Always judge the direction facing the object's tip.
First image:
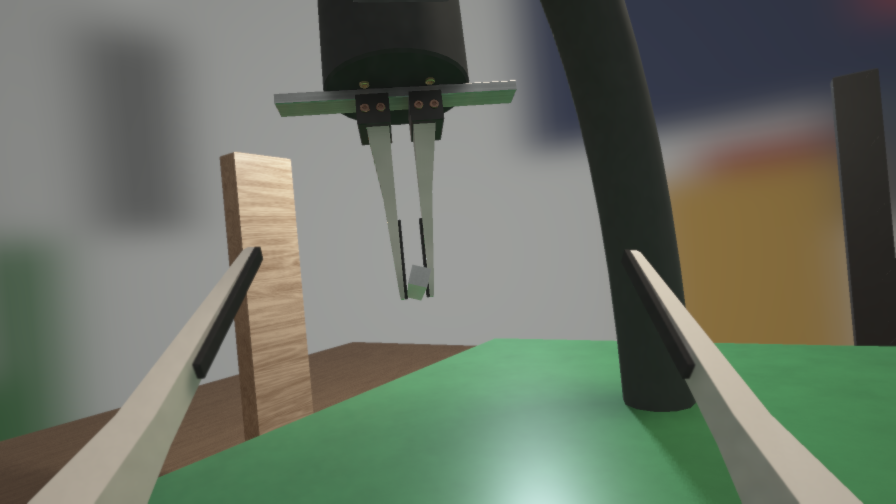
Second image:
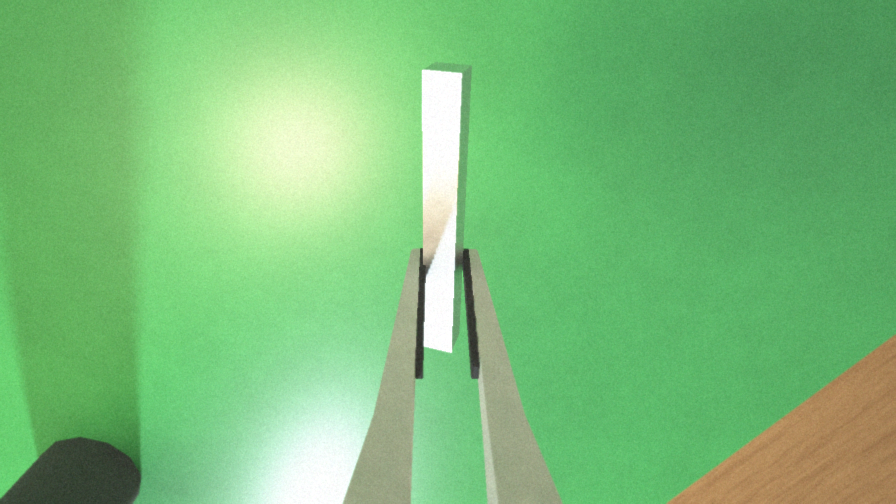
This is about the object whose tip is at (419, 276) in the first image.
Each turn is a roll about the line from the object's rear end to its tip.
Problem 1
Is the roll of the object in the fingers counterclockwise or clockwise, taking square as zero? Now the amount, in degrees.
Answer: 18.4 deg clockwise

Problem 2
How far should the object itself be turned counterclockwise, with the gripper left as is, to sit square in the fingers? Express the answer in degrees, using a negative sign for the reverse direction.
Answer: +18.4
